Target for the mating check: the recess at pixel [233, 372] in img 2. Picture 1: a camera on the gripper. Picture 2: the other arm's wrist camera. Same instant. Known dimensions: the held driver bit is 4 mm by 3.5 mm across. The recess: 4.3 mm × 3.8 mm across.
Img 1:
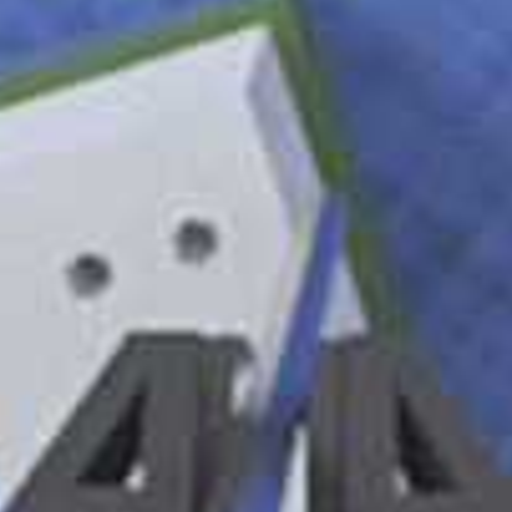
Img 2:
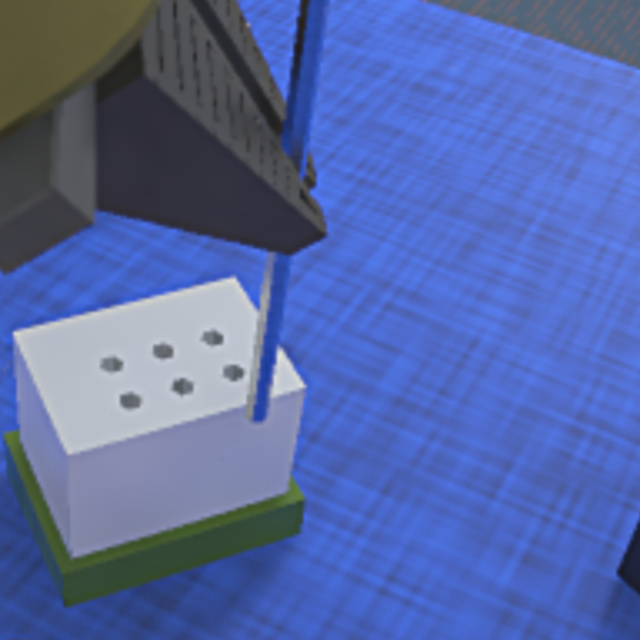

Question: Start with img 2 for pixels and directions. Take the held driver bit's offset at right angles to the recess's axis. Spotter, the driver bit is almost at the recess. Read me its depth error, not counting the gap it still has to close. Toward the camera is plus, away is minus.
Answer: +9.8 mm
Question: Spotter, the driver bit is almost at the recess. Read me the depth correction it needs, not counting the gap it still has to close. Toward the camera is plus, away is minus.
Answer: -9.8 mm
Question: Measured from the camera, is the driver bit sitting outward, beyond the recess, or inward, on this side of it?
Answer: Inward
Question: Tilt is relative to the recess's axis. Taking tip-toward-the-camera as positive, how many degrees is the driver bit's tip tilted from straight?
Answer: 2.0 degrees
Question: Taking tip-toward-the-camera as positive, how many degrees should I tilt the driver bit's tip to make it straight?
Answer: -2.0 degrees
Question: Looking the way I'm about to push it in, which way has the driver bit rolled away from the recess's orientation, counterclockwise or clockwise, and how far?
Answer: Clockwise, 19.5°.
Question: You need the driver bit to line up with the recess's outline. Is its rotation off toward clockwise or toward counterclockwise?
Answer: It's off toward clockwise.
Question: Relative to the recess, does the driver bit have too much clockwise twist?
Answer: Yes.
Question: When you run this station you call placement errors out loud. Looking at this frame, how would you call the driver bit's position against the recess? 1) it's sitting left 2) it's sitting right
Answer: 2
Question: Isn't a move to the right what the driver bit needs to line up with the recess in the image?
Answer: No
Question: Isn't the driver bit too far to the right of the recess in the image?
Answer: Yes
